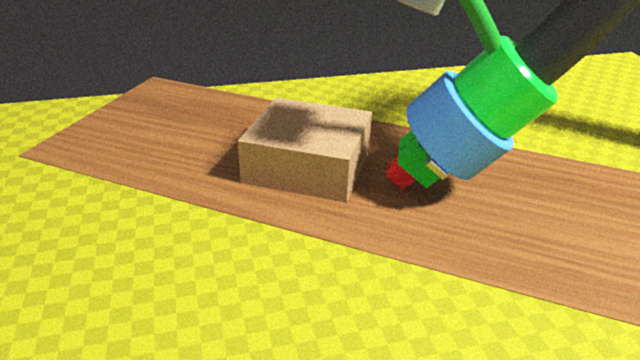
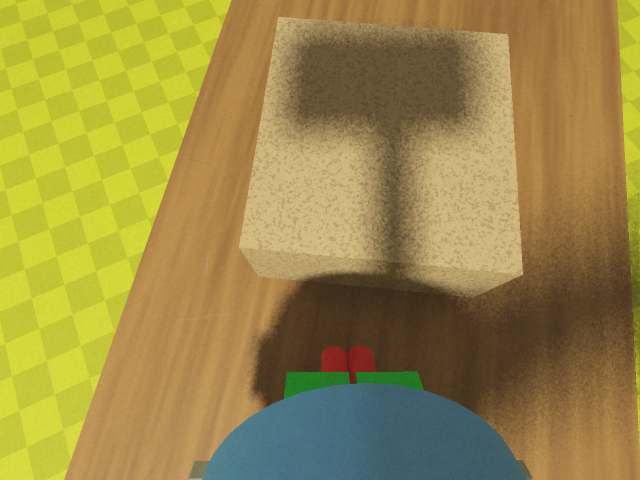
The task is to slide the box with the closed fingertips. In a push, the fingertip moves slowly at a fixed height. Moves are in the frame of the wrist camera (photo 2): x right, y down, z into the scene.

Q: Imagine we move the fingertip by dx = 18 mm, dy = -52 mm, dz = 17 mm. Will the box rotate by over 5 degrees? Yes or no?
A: Yes

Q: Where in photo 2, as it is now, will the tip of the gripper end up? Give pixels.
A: (385, 235)

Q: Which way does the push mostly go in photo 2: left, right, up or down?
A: up

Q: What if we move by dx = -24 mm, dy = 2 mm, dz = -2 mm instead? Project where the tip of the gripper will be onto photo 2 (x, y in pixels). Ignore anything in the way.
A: (284, 375)
